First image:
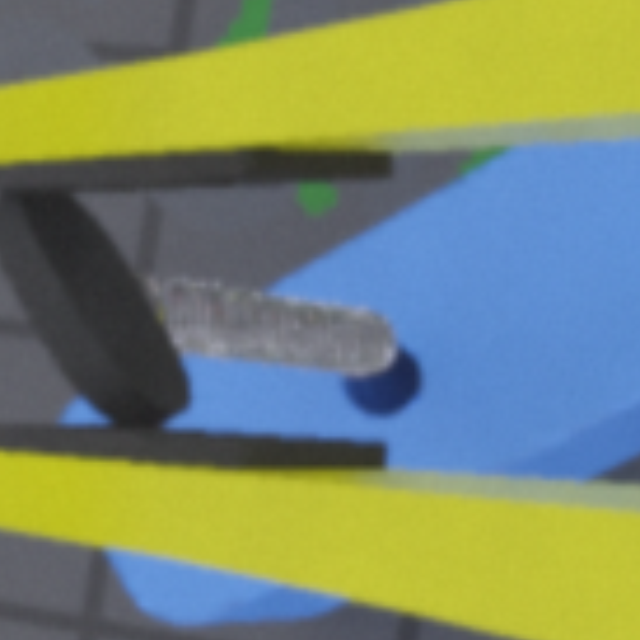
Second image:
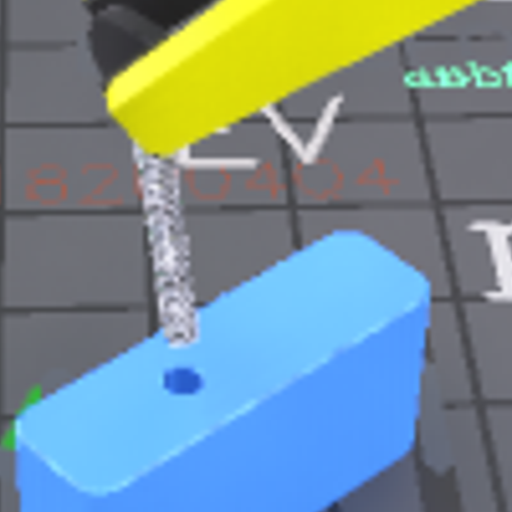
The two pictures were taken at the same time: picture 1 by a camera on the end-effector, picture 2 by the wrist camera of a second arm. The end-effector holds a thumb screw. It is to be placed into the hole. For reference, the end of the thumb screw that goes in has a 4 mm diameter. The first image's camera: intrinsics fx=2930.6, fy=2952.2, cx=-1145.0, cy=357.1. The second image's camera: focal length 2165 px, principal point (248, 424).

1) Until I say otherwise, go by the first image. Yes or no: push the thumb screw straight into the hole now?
No. Swing the thumb screw's back end 7° to the right, pivoting on its leading end. Shift the thumb screw 1.9 mm toward the bottom of the picture. Then guide it straight in.
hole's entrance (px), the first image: (381, 378)
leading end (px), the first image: (364, 342)
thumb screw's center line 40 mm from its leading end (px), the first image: (60, 300)
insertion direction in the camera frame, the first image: [0.65, 0.05, 0.76]
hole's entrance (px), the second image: (183, 380)
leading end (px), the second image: (182, 336)
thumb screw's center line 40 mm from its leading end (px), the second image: (137, 41)
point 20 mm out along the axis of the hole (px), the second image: (184, 242)
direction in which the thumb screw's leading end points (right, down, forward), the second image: [0.09, 0.70, 0.71]
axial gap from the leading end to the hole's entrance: 5.0 mm
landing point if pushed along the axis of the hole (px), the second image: (181, 368)
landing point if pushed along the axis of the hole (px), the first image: (384, 347)
